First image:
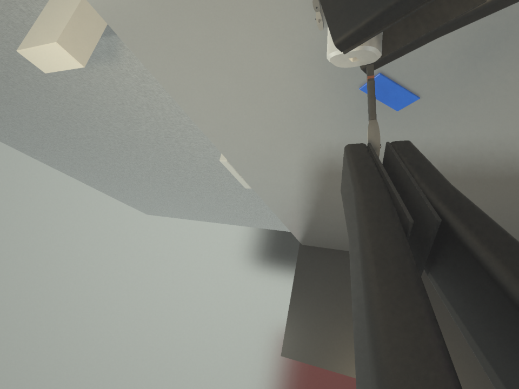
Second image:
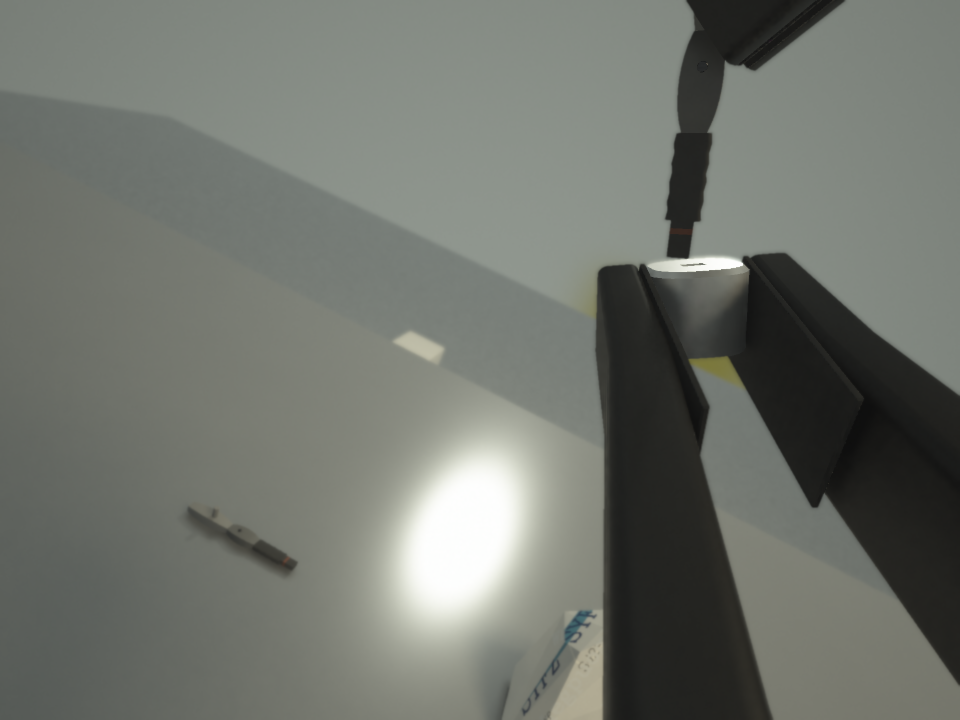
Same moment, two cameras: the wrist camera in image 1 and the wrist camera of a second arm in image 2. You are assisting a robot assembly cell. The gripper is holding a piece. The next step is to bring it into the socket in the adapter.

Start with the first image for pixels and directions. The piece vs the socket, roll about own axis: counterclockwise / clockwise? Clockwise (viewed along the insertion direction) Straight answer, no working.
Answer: Clockwise

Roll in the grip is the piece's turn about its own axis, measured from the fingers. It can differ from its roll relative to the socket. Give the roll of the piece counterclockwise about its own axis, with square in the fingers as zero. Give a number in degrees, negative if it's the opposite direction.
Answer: 12

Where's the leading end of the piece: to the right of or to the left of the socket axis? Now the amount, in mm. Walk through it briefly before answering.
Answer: Tip at x=369, y=66, socket at x=354, y=59
Gap along the axis ≈ 2.3 mm
Pushed straight in, it lands at x=370, y=60
Its miss has a component of 16.3 px right
Scale that way ≈ 2.82 px/mm
Offset = 16.3 / 2.82 = 5.8 mm
Answer: Right, 5.8 mm

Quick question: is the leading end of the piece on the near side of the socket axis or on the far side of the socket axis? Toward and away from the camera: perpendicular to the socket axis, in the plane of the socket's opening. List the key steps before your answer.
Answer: The first image: tip at x=369, y=66, socket at x=354, y=59
The second image: tip at x=677, y=256, socket at x=692, y=264
Let g be the gap along the axis, d the offset away from the first image's camera, and s the offset to the right in the first image
s ≈ 5.8 mm
In the first image it looks 3.0 mm out along the axis: 0.95 g + 0.32 d - 0.01 s = 3.0
In the second image it looks -2.6 mm across the axis (right is positive): -1.0 d - 0.02 s = -2.6
Solving: g = 2.4 mm, d = 2.5 mm
Answer: Far side

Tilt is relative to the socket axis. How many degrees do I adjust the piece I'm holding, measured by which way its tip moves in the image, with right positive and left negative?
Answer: 5°

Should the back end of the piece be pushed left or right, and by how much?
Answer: Left, 5°
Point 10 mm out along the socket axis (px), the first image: x=352, y=87
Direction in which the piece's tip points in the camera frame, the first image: [-0.03, -1.00, 0.05]
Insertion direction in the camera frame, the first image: [0.01, -1.00, -0.09]
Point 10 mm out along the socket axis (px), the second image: x=694, y=210
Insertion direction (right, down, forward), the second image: [0.09, 0.95, 0.28]
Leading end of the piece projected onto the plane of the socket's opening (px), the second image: x=677, y=269

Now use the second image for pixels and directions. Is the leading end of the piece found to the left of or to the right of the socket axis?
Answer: Left

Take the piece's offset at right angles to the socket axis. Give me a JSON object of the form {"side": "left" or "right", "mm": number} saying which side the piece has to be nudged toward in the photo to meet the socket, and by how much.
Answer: {"side": "right", "mm": 2.7}
